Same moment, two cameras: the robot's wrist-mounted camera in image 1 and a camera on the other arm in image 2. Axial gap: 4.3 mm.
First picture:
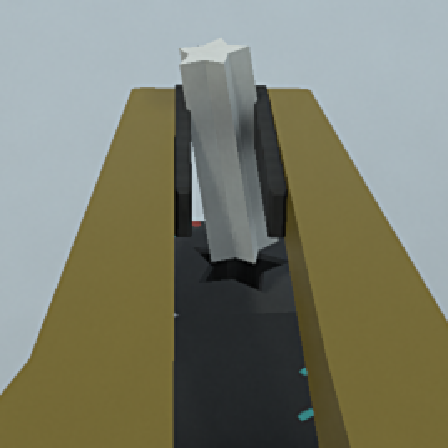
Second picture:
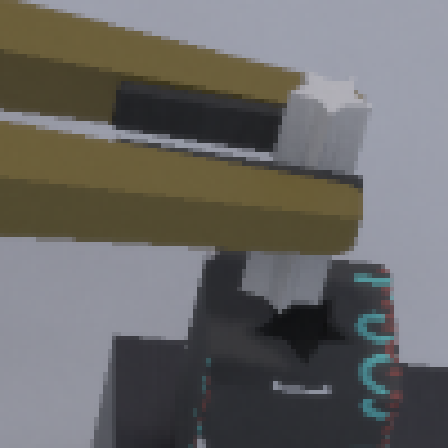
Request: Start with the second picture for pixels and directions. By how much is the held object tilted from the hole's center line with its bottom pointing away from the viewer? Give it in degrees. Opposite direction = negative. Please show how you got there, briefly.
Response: If it were straight, the held object would be seen about 48° from end-on
It's seen about 57° from end-on
Its tail end leans 57 - 48 = 9° away from the viewer, so its bottom points toward the viewer
=> -9
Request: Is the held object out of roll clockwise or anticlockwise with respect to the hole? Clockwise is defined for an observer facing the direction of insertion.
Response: Clockwise
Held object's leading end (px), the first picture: [241, 246]
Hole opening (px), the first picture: [238, 263]
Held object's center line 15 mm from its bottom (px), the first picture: [222, 129]
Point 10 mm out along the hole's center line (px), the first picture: [240, 189]
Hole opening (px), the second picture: [302, 322]
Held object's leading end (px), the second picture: [279, 289]
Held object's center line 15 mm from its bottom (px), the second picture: [310, 171]
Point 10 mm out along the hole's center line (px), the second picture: [319, 254]
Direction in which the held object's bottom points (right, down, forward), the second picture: [-0.21, 0.81, 0.55]
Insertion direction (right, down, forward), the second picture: [-0.18, 0.72, 0.68]
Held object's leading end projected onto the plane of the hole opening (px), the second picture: [272, 318]
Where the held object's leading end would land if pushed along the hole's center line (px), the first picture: [240, 278]
